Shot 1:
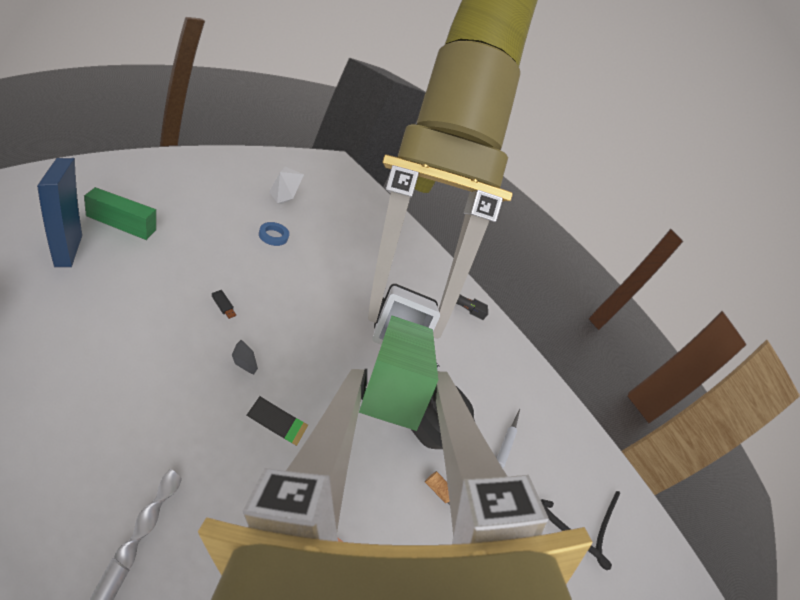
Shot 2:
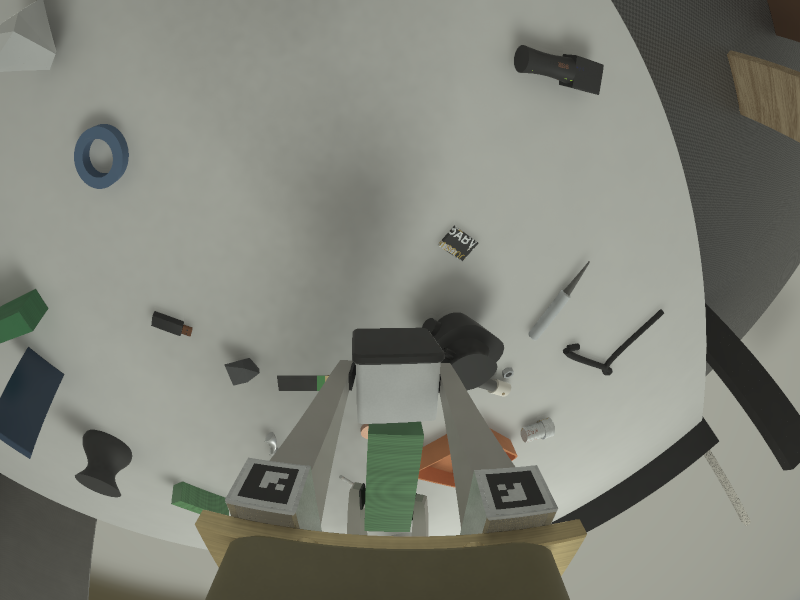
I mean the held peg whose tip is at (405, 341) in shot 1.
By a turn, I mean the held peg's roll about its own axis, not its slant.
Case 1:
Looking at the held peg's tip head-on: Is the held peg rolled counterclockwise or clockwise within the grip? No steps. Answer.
counterclockwise
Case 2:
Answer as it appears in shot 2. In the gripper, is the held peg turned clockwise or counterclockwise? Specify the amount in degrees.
counterclockwise, 17.1 degrees
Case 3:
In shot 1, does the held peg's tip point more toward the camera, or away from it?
away
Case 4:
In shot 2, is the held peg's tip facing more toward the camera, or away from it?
toward
